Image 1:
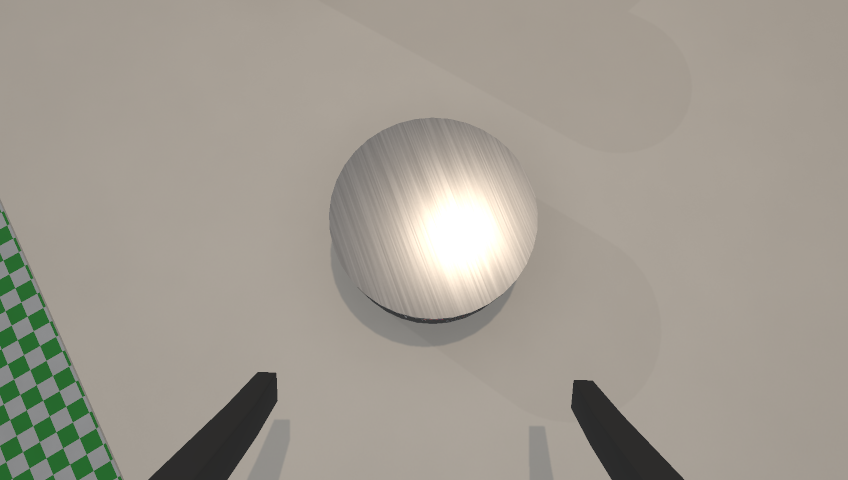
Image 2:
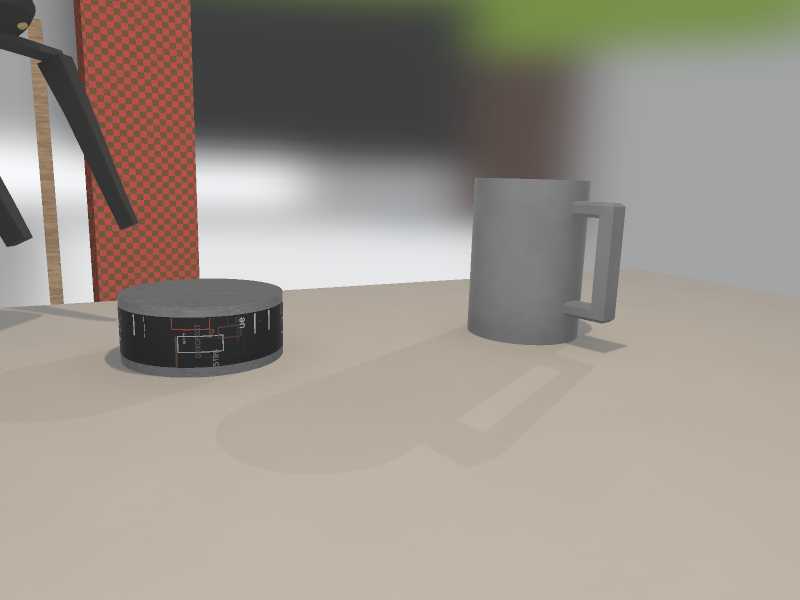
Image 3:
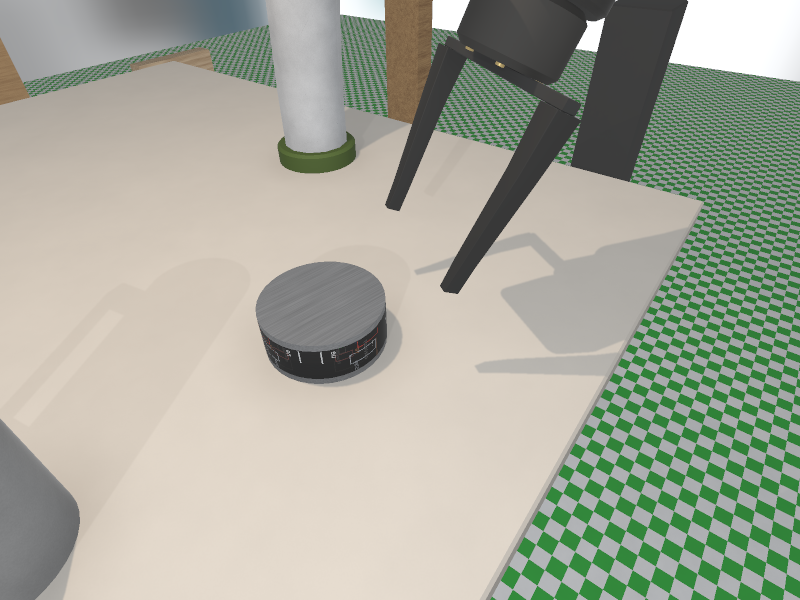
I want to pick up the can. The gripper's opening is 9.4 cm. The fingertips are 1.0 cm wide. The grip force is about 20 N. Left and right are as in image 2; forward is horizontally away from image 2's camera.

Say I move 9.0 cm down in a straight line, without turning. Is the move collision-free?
No.
